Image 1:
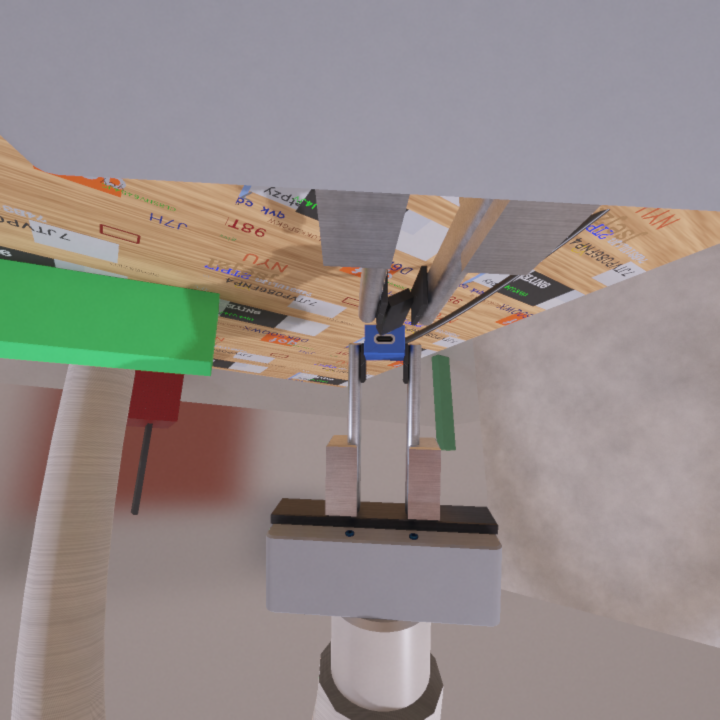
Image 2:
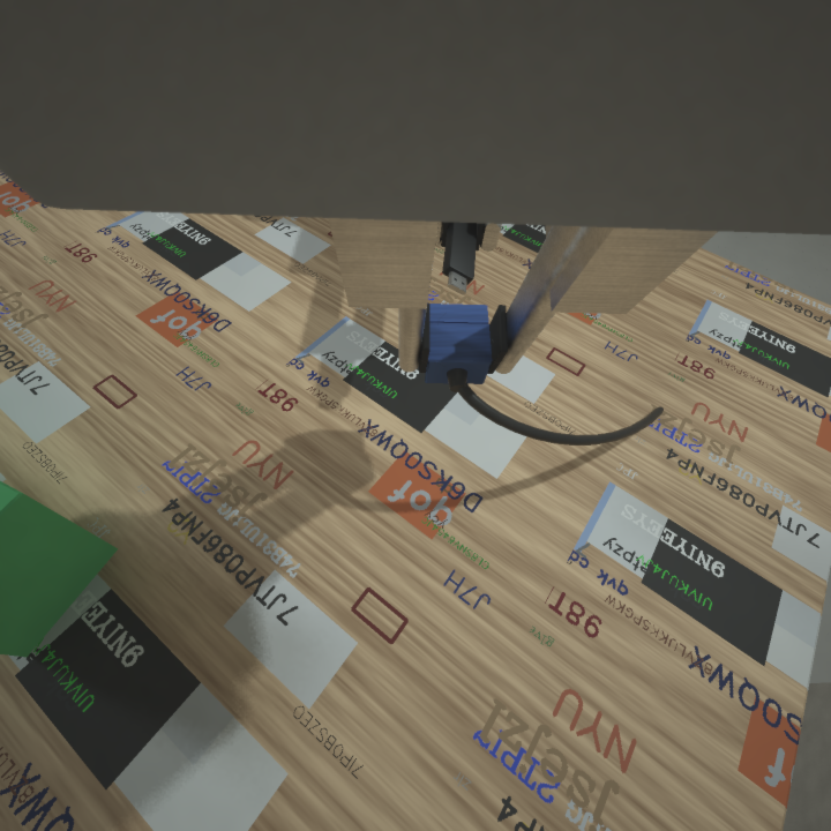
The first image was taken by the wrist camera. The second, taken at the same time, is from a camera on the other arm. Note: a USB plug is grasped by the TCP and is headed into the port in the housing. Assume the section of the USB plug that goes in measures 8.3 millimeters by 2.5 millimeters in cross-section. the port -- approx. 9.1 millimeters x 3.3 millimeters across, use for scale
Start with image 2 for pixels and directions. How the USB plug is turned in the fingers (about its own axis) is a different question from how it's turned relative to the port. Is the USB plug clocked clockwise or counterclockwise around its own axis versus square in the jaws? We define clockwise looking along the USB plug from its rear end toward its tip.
counterclockwise
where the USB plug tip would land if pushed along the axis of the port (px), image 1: (387, 337)
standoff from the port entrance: 13.9 mm
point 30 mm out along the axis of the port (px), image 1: (383, 324)
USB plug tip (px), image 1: (387, 331)
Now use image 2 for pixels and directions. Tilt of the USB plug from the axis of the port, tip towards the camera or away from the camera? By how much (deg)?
5 degrees towards
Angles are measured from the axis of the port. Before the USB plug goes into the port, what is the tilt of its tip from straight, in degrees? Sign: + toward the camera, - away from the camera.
+5°
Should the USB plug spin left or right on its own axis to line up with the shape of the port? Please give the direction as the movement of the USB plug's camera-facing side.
left
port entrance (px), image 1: (384, 338)
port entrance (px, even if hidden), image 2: (454, 317)
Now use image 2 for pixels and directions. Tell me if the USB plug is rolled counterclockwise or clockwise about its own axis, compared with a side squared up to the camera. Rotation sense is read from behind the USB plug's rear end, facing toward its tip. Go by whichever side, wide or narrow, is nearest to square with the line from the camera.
counterclockwise
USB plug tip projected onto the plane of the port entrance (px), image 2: (458, 319)
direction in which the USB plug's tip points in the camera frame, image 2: [-0.11, 0.87, -0.48]
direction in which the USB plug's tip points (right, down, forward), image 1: [-0.05, 0.22, 0.97]
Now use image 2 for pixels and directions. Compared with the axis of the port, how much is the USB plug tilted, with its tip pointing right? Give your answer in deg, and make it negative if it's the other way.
-6
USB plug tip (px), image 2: (456, 289)
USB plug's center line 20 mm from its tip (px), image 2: (460, 253)
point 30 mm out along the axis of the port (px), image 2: (451, 255)
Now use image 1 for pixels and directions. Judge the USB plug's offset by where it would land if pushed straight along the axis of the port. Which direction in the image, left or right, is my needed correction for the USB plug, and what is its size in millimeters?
Left, 1.6 mm
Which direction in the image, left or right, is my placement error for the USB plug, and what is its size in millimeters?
Right, 1.6 mm
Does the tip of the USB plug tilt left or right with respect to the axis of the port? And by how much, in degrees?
7 degrees left
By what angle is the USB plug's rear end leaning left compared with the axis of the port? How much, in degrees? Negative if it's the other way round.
-7
